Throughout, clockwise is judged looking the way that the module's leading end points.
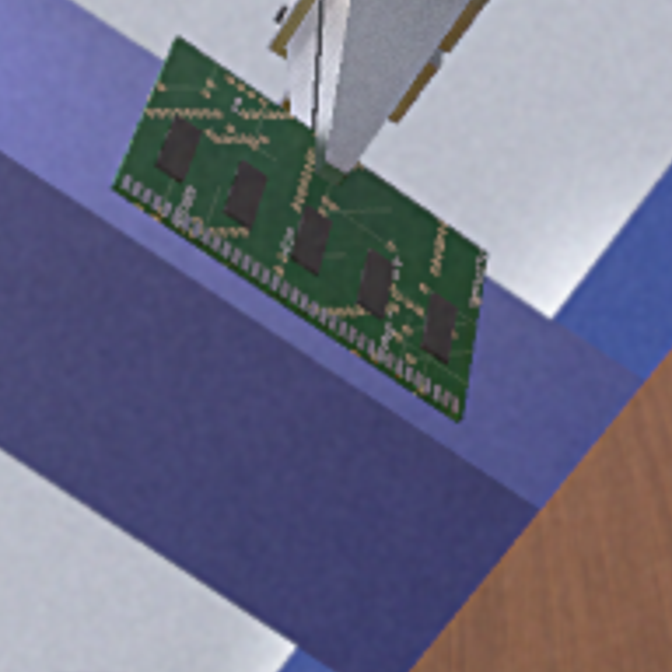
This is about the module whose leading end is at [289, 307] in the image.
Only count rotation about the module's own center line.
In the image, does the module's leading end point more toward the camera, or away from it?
toward

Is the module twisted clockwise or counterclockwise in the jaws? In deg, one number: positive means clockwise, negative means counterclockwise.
-7
